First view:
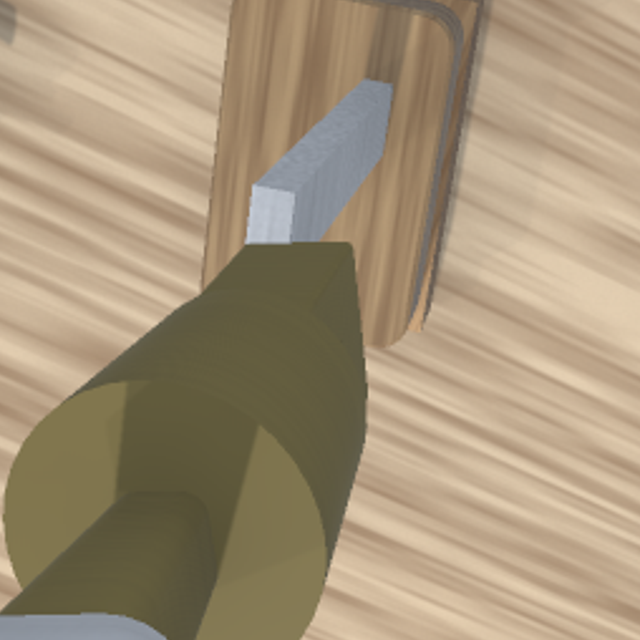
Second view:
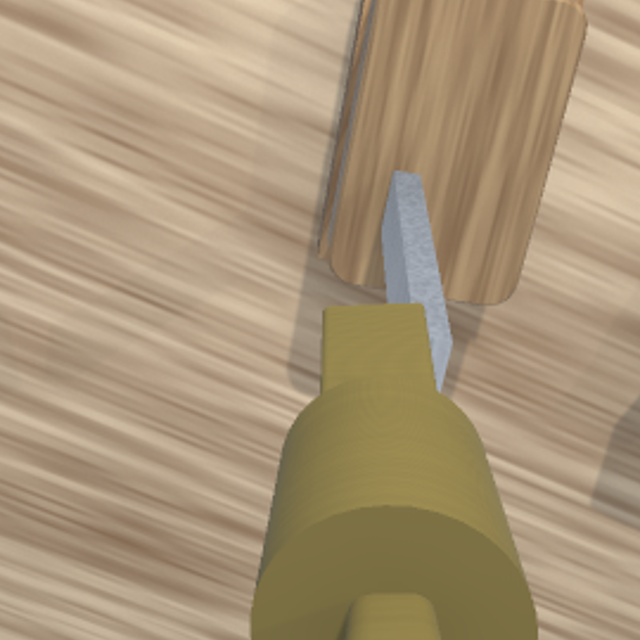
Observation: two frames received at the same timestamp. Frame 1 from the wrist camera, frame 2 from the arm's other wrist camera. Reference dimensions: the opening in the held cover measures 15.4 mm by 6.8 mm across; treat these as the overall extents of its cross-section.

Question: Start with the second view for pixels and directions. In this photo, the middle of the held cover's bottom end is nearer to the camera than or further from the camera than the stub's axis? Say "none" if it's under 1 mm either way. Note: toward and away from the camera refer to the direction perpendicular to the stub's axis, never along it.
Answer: Nearer

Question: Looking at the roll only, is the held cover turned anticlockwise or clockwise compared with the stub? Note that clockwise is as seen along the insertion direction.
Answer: Anticlockwise

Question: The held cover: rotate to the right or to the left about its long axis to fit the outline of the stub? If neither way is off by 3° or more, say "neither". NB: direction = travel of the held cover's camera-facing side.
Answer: Right

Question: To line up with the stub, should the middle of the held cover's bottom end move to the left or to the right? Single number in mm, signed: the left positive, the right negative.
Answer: -6.7
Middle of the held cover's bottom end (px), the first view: x=307, y=323
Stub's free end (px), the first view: x=267, y=238
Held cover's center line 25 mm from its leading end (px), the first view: x=237, y=432
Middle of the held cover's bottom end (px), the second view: x=376, y=372
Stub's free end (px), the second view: x=424, y=379
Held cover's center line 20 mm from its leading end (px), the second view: x=382, y=473
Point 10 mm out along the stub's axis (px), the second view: x=430, y=422
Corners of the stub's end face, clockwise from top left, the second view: x=415, y=336, x=452, y=342, x=433, y=420, x=396, y=414
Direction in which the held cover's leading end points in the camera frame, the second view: [0.05, -0.35, 0.93]
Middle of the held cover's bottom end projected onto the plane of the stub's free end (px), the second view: x=374, y=335
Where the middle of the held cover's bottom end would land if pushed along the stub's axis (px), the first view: x=327, y=292

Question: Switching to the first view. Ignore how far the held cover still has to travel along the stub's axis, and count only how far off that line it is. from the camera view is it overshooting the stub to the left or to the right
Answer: to the right
